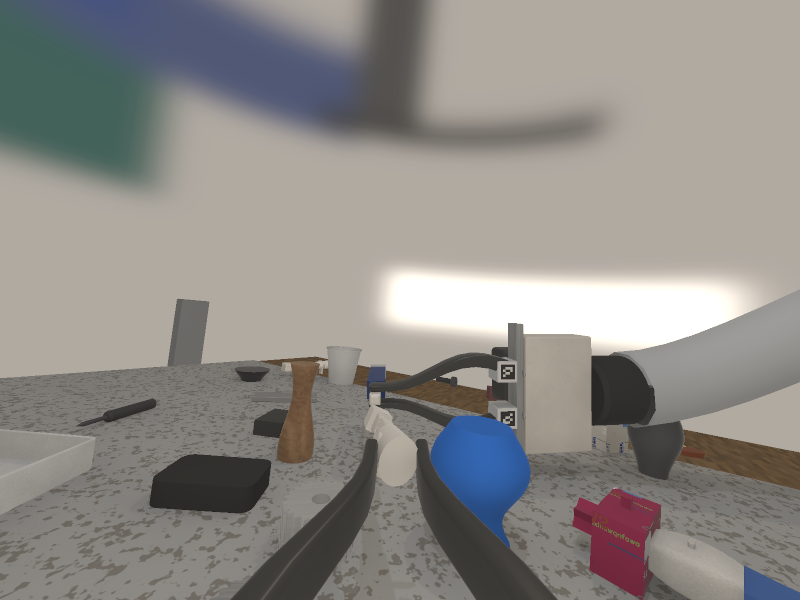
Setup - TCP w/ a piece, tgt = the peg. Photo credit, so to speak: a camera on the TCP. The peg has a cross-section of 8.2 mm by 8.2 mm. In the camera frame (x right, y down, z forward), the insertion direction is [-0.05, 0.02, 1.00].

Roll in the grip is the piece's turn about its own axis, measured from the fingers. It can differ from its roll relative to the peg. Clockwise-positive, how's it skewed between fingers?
+24°
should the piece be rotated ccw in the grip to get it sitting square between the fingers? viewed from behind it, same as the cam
yes
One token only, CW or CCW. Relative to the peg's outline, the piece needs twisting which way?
CCW
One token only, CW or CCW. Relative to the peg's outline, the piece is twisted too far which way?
CW
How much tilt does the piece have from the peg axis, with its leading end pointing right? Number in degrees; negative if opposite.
-6
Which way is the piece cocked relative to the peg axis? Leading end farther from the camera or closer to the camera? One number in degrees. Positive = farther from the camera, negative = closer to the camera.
10
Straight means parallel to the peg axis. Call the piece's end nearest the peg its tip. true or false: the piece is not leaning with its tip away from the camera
false
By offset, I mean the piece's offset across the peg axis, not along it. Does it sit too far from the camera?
Yes.
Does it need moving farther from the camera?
No.
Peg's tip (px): (374, 400)
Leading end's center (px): (376, 417)
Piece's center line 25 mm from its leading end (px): (380, 424)
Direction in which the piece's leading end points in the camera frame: [-0.18, 0.18, 0.97]
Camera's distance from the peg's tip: 25.4 cm
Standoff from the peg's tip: 27 mm
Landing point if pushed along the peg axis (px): (377, 404)
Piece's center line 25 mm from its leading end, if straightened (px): (374, 431)
